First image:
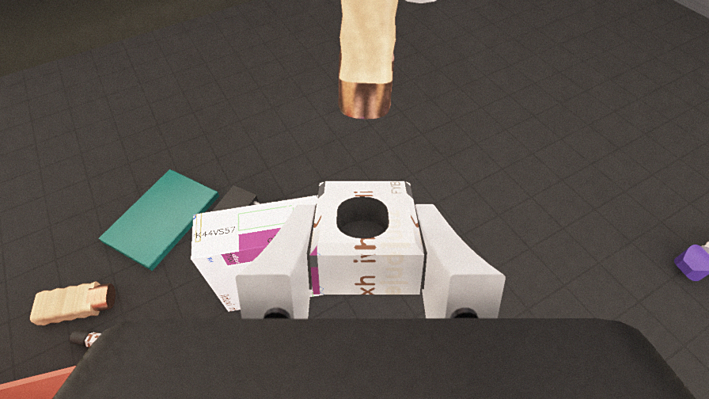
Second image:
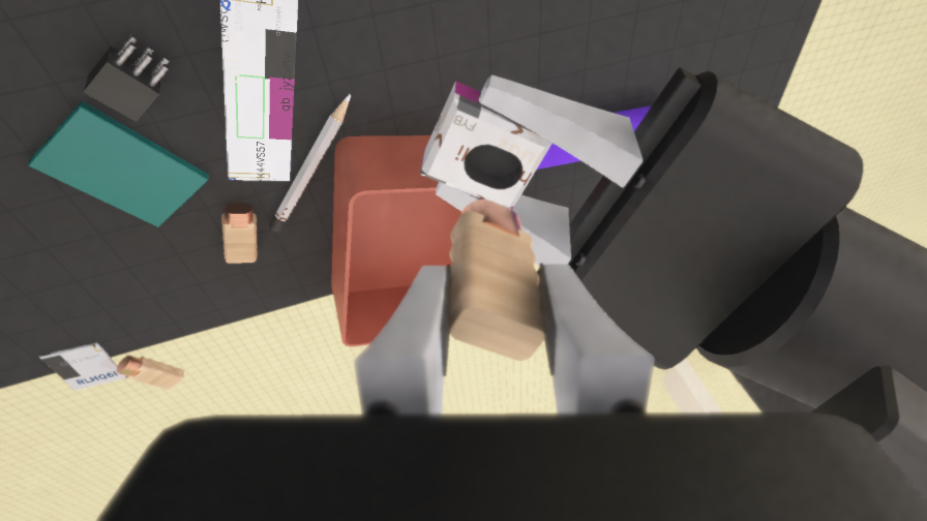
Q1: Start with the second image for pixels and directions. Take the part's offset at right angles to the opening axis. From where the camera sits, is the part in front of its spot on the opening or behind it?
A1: in front

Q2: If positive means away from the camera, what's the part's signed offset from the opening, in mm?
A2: -1 mm

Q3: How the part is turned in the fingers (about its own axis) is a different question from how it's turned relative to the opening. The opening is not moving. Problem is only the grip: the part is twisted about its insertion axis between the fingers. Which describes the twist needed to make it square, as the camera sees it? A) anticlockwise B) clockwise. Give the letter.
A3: A

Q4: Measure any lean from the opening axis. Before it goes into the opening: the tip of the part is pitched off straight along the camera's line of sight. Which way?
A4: Away from the lens

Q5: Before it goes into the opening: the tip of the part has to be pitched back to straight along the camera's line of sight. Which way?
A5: Toward the lens

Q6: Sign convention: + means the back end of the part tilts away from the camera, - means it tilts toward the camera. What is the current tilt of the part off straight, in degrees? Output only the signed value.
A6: -2

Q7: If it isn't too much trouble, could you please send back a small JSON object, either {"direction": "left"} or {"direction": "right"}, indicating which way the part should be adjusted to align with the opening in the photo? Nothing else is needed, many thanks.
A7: {"direction": "right"}

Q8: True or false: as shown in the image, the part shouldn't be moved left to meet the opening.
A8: True

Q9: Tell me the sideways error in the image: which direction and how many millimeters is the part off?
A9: Left, 1 mm
